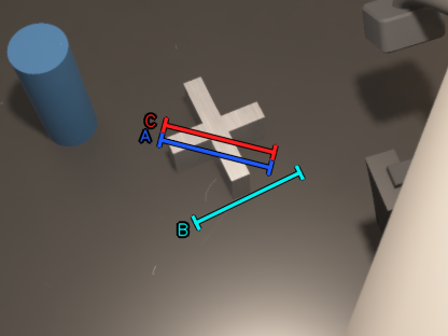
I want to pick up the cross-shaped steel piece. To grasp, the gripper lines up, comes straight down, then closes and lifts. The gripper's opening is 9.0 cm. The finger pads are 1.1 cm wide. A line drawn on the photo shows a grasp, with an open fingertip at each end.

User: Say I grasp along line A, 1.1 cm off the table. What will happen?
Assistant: It's held firmly, and lifts cleanly.
